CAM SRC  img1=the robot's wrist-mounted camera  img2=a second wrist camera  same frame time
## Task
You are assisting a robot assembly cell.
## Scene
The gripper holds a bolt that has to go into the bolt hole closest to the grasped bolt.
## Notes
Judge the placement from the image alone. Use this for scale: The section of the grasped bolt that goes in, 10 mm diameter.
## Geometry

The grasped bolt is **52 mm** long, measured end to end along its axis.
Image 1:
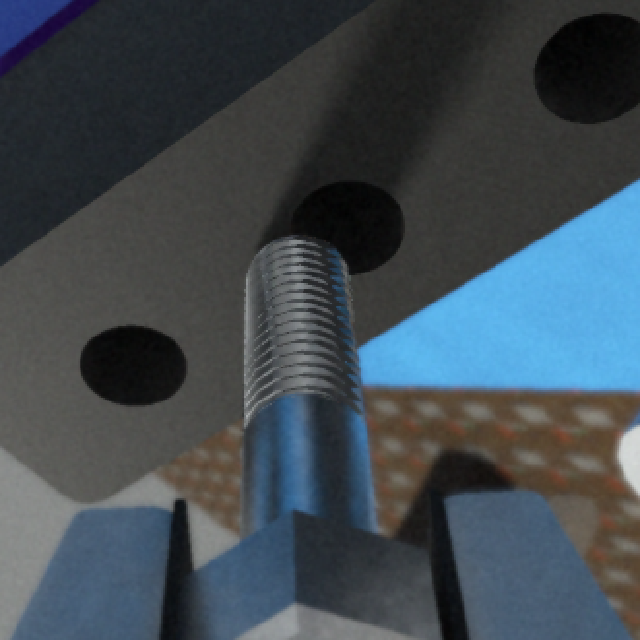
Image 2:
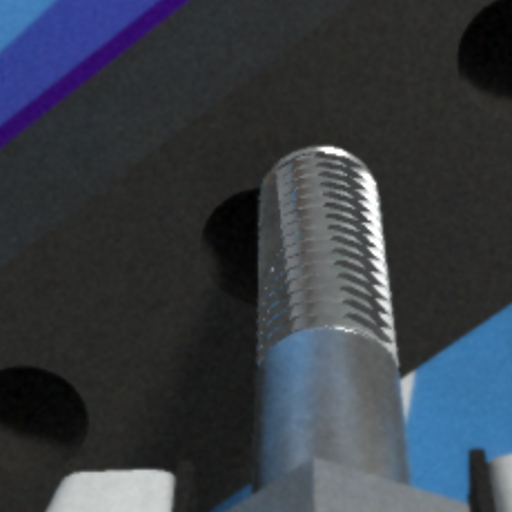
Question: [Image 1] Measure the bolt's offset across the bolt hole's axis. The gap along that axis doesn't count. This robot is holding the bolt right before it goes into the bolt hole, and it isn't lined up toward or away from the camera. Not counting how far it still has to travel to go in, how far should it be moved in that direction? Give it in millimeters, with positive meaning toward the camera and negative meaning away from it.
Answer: +4.6 mm
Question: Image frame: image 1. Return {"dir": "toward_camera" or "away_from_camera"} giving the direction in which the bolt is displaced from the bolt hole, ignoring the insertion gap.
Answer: {"dir": "away_from_camera"}
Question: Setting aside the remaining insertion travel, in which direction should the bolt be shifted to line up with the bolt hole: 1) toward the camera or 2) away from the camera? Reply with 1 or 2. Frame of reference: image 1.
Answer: 1
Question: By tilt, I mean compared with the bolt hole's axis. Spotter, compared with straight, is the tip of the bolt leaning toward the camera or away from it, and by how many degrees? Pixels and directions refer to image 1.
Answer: Away from the camera, 7°
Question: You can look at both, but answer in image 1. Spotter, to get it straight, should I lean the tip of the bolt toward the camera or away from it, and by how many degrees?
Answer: Toward the camera, 7°
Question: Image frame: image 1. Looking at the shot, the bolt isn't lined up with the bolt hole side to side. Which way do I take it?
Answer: Right
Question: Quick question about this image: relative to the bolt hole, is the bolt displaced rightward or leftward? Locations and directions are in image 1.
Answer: It's displaced leftward.
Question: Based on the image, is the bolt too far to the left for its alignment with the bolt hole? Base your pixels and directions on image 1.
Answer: Yes
